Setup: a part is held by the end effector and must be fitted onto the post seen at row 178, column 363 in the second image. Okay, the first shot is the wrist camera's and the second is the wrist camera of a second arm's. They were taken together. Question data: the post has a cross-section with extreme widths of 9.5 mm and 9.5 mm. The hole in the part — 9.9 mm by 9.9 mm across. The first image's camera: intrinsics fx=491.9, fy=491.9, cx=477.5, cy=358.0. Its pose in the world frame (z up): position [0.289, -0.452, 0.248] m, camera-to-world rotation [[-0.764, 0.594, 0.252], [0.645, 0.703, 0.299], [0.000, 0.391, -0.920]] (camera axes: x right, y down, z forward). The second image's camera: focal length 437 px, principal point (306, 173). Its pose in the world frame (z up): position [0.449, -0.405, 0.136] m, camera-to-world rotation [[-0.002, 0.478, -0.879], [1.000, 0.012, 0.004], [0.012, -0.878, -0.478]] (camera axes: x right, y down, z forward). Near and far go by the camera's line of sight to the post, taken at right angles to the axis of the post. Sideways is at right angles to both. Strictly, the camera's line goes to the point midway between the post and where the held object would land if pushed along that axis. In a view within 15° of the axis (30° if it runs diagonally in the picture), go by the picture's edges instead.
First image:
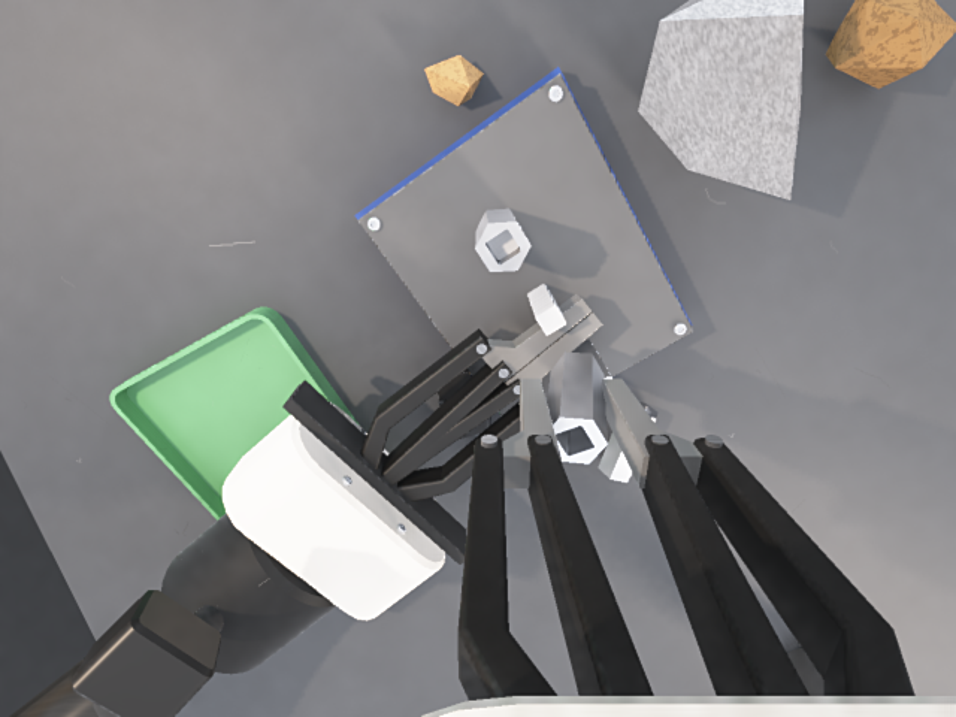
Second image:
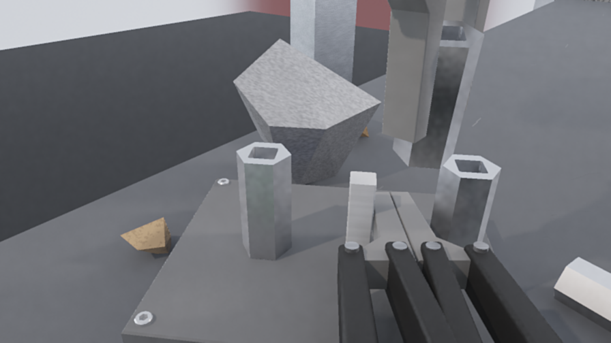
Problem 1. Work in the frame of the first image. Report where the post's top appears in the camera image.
(551, 320)
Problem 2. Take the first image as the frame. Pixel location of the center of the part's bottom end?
(577, 372)
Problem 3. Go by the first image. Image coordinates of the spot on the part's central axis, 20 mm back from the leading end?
(576, 400)
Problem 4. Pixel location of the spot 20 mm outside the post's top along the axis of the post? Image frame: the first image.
(558, 338)
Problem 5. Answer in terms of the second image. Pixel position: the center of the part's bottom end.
(422, 151)
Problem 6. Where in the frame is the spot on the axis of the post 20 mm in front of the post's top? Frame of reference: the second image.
(367, 127)
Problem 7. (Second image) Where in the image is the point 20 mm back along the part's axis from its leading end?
(432, 102)
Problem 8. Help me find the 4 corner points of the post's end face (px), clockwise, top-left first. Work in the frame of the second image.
(350, 171), (376, 172), (376, 185), (349, 183)
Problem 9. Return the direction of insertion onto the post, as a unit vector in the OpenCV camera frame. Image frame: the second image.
[-0.01, 0.88, 0.48]
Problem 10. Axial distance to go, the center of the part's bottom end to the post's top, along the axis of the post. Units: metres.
0.013 m
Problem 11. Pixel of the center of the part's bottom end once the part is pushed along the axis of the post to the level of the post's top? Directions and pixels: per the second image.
(417, 183)
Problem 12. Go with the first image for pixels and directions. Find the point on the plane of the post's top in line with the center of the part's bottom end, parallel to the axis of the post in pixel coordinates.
(571, 359)
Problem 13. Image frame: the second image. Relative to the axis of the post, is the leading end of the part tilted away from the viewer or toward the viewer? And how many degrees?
13° away
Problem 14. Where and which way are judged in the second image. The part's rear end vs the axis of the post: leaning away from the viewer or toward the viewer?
Toward
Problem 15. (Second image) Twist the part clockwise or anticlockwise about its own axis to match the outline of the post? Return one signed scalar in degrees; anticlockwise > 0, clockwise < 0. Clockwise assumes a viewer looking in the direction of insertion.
2
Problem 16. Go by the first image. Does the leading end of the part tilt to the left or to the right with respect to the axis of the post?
Right
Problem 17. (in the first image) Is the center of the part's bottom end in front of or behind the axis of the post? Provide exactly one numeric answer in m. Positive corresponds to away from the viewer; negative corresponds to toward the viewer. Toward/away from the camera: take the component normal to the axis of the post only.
0.020
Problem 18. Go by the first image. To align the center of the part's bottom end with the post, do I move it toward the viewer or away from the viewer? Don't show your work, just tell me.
Toward
